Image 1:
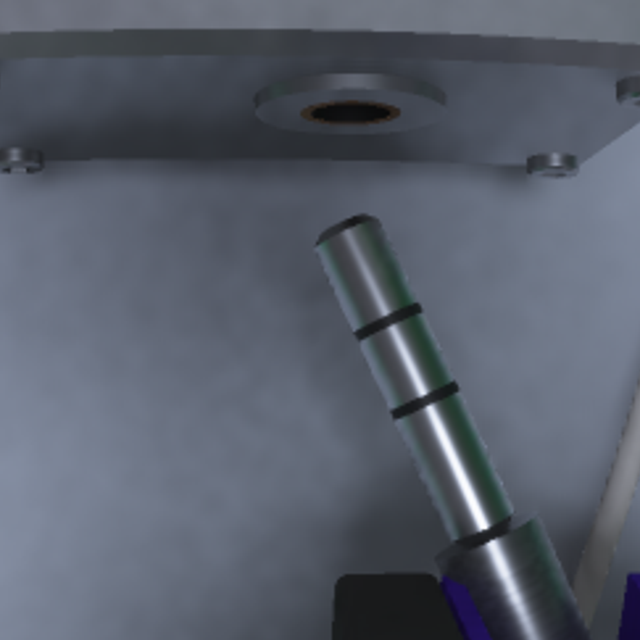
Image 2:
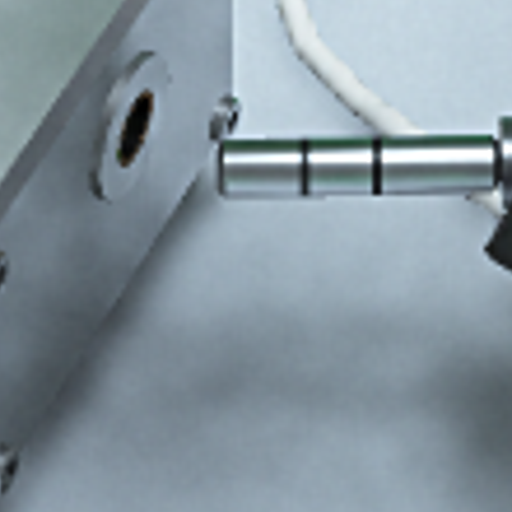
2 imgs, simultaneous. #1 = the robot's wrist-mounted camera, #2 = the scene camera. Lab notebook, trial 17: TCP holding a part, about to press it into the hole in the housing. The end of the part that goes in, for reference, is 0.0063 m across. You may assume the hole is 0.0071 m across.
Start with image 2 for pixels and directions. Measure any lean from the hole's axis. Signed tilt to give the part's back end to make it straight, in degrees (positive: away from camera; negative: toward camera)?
-15°
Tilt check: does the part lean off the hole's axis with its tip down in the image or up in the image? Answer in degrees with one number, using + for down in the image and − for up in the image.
20
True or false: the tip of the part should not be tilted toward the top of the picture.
False
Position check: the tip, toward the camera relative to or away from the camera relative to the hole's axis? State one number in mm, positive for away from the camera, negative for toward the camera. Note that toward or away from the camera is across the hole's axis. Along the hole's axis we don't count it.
0.3
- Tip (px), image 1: (342, 225)
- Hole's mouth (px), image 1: (350, 113)
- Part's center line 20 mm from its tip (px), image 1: (439, 431)
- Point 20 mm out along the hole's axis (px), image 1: (353, 338)
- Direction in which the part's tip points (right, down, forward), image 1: [-0.42, -0.91, 0.01]
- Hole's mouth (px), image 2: (135, 128)
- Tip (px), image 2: (215, 168)
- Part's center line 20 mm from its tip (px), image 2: (405, 165)
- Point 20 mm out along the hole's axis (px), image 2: (306, 186)
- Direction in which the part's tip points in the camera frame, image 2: [-0.99, 0.02, 0.14]
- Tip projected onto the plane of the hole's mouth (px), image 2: (132, 140)
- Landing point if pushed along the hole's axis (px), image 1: (340, 115)
